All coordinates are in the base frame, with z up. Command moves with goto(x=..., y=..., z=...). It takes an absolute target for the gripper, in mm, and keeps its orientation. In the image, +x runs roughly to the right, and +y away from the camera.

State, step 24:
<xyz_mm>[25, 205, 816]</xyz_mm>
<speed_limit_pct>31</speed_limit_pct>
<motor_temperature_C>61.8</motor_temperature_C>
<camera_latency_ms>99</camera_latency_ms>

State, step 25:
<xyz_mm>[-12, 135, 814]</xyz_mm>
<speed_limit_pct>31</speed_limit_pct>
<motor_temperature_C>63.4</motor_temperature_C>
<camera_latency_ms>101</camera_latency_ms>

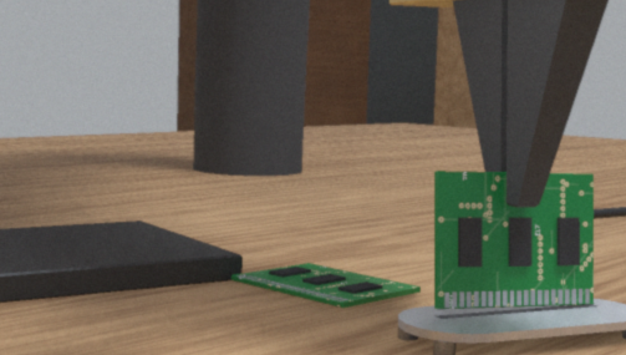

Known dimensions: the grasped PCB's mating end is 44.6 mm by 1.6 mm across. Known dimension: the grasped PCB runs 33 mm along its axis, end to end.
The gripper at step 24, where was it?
[25, 205, 816]
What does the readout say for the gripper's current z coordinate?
814
